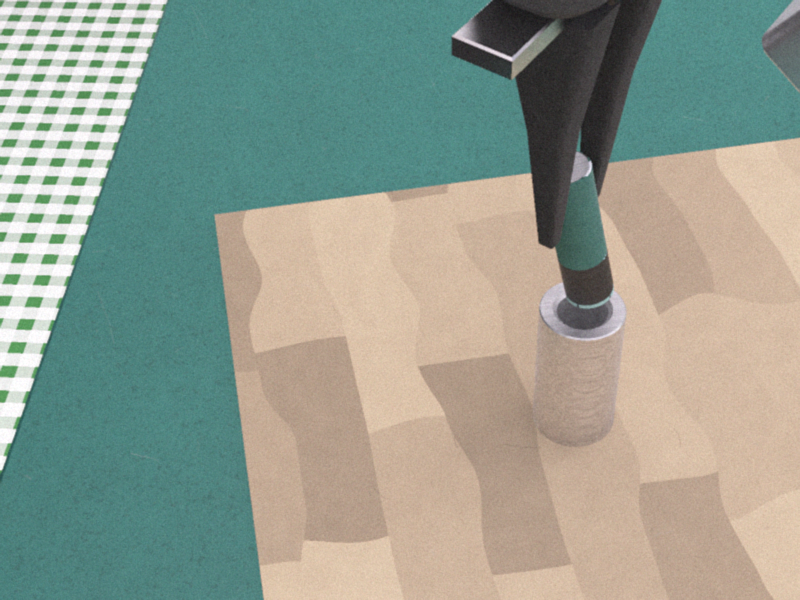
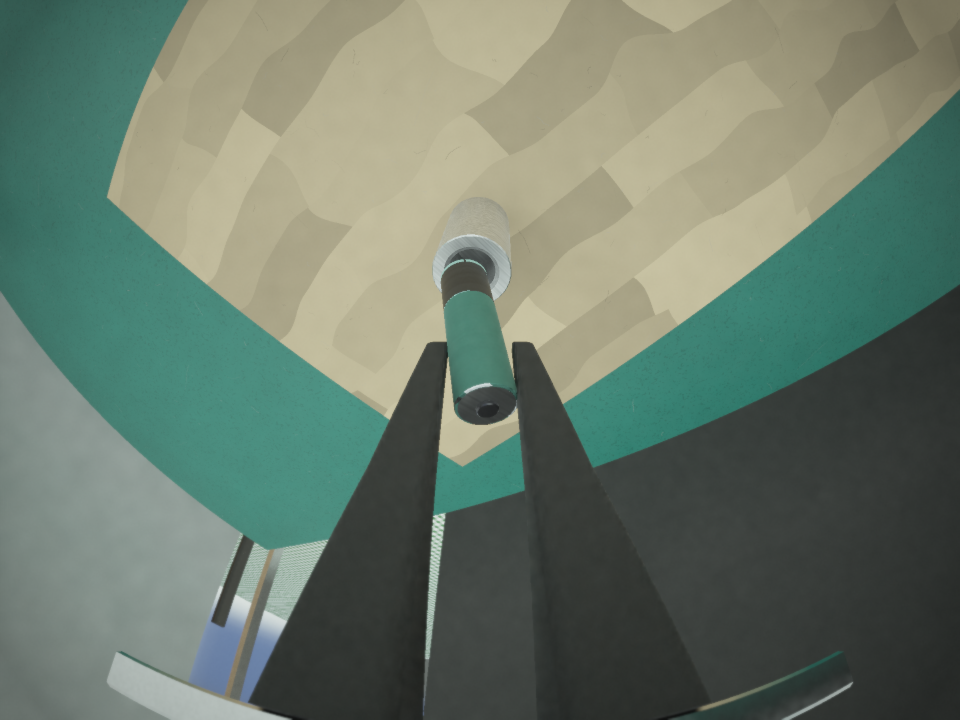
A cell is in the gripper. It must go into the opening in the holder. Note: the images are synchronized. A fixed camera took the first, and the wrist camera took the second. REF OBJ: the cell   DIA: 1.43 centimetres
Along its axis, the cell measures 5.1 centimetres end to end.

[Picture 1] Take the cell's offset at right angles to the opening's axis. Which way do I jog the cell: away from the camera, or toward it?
toward
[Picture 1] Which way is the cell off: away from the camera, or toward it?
away
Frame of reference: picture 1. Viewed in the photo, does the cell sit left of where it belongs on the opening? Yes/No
No
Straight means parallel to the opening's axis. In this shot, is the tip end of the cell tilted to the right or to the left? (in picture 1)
It's tilted to the right.
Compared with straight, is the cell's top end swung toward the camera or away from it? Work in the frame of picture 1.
The top end is swung toward the camera.
